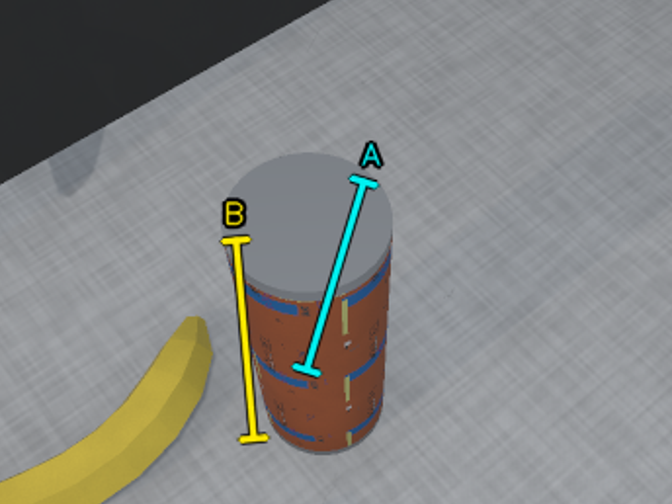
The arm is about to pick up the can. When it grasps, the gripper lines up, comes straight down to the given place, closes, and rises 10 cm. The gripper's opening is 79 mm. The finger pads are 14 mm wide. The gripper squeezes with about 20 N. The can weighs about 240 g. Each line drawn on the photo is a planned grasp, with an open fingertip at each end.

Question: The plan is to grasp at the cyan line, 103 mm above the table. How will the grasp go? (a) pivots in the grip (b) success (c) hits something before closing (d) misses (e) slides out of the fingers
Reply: b
